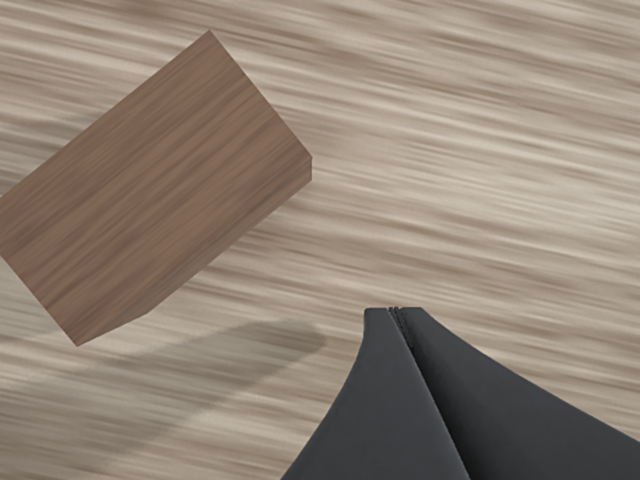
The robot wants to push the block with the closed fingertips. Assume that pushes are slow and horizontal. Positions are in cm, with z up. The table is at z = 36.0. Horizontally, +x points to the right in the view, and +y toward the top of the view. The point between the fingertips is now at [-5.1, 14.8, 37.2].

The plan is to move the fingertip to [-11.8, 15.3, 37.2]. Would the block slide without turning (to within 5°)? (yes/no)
no
